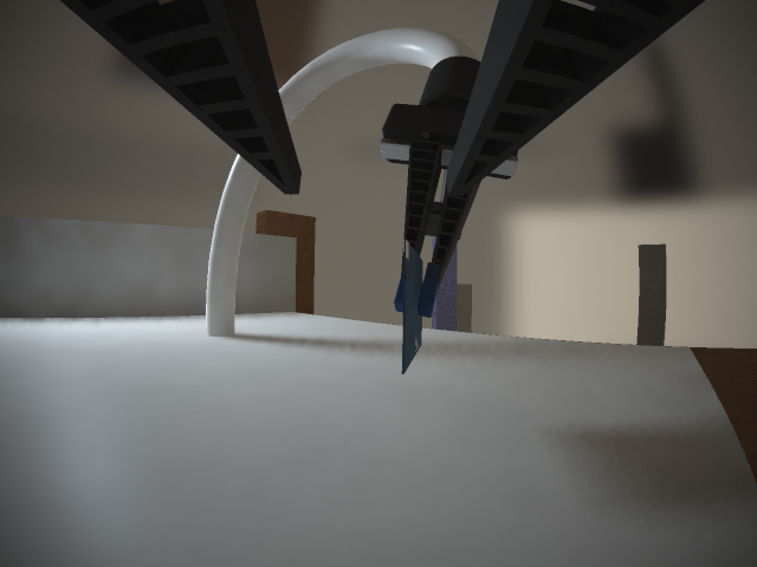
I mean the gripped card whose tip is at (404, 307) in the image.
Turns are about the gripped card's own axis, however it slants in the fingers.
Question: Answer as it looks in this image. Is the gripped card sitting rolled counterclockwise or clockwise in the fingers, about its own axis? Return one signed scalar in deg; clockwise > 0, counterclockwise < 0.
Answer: -10
